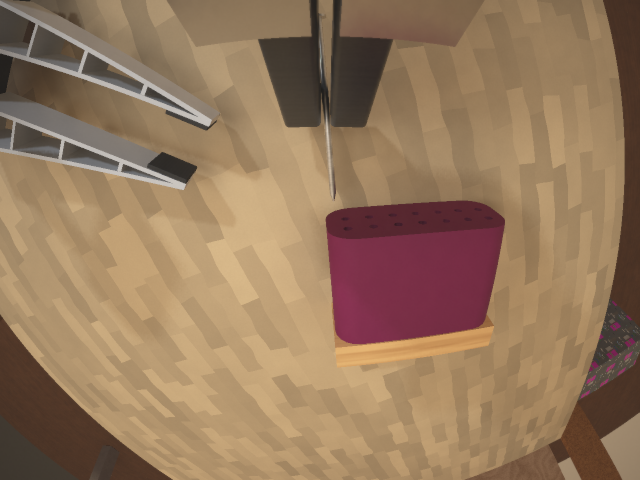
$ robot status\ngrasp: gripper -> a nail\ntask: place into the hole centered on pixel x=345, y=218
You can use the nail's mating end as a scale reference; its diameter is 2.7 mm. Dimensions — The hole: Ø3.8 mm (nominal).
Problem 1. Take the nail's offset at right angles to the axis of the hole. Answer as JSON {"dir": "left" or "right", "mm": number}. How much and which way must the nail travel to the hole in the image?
{"dir": "right", "mm": 4.5}

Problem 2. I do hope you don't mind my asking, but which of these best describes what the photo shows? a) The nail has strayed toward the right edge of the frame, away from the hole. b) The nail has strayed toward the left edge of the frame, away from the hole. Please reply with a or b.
b

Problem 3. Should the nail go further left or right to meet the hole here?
right

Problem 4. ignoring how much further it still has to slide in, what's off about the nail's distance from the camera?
it's too close

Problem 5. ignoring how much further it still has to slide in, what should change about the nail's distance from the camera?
make it farther

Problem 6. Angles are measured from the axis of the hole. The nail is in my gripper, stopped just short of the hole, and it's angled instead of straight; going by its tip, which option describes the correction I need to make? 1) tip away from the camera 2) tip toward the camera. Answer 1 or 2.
1

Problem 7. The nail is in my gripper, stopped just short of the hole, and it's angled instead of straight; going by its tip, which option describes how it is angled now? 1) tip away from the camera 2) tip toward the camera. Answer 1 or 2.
2
